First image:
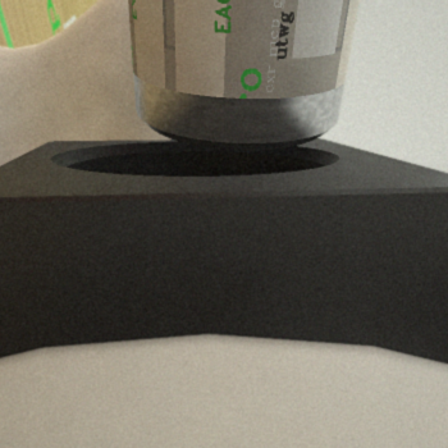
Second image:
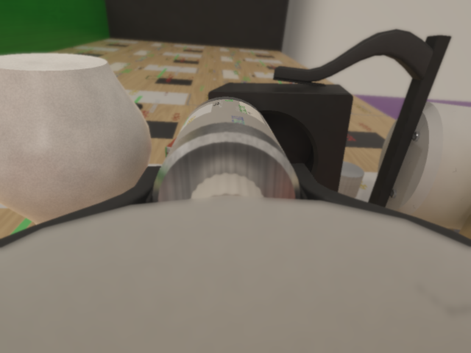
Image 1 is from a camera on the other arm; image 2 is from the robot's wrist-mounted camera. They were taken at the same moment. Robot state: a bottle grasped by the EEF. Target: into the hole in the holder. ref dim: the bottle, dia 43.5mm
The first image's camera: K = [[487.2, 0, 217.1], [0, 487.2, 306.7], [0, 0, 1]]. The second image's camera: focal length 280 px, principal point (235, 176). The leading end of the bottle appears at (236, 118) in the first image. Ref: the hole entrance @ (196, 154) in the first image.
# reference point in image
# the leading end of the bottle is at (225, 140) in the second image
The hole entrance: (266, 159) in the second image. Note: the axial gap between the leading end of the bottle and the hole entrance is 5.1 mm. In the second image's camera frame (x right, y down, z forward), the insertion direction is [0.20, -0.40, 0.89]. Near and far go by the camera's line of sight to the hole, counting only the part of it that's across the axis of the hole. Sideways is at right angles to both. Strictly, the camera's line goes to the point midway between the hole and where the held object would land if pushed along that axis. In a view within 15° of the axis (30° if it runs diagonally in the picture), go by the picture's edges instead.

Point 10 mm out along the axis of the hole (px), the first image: (195, 94)
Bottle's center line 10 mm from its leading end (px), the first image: (239, 69)
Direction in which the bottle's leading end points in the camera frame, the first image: [-0.03, 0.79, 0.61]
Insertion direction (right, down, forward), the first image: [0.00, 0.91, 0.40]
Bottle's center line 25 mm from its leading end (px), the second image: (226, 158)
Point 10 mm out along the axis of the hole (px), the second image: (264, 167)
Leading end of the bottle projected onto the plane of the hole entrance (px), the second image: (228, 137)
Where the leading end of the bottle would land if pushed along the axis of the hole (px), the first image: (236, 143)

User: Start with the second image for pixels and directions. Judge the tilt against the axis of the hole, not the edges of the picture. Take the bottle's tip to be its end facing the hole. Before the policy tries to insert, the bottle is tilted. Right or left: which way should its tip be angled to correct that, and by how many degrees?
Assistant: Right, 12.4 degrees

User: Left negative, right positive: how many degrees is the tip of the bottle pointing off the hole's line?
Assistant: -12.4°

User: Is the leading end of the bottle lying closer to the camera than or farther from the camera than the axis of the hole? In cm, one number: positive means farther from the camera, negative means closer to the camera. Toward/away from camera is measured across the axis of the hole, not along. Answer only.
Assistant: -0.11

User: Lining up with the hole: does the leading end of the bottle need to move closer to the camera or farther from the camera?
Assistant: Farther

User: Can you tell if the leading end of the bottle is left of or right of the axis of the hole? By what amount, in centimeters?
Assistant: 2.31 cm left

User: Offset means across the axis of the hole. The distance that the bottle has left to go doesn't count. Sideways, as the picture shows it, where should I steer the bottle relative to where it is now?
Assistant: Further right
